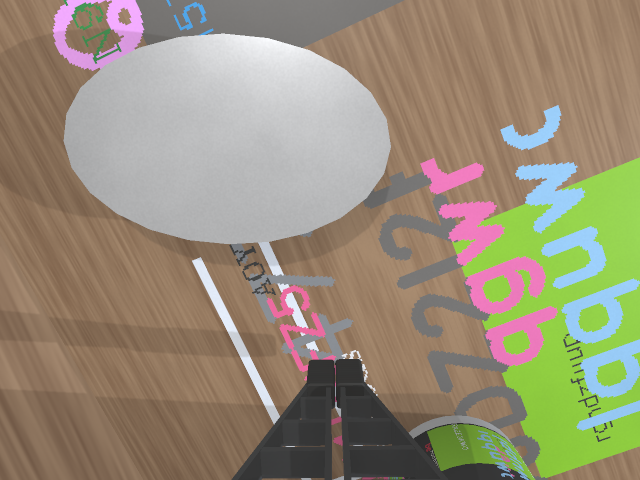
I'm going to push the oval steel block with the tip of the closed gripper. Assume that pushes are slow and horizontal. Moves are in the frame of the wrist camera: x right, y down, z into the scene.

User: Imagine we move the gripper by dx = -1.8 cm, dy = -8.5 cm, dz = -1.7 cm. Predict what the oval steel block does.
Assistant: It slides, and turns counterclockwise by about 25° (seen from above).

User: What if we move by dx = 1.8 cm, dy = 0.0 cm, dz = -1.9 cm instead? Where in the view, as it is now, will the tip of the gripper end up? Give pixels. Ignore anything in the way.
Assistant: (395, 389)

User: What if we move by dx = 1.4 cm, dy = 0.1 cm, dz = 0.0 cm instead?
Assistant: (376, 373)

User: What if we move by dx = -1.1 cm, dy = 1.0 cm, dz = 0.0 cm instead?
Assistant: (304, 398)

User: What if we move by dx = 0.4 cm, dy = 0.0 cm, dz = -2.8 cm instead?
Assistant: (352, 399)
